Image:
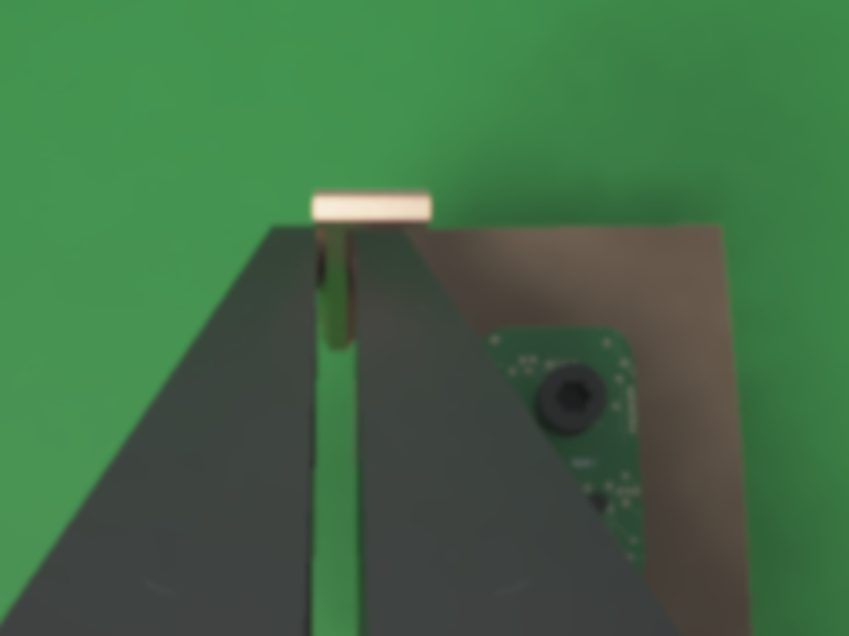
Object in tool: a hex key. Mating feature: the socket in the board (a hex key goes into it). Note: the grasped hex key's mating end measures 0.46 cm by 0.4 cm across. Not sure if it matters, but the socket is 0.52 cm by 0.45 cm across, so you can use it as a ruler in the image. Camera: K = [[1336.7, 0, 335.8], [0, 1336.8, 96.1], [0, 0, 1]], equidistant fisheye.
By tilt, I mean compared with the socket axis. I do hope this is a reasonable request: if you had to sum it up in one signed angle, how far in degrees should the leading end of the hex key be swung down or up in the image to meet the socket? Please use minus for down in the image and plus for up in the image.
+15°

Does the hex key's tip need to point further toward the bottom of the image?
No

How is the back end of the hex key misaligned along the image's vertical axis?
Tilted up

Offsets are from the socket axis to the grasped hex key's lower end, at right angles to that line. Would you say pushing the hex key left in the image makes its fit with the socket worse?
Yes

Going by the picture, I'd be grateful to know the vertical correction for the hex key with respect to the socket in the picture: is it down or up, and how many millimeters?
Down, 6 mm

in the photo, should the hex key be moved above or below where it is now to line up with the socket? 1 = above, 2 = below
2

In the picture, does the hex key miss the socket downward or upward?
It misses upward in the picture.
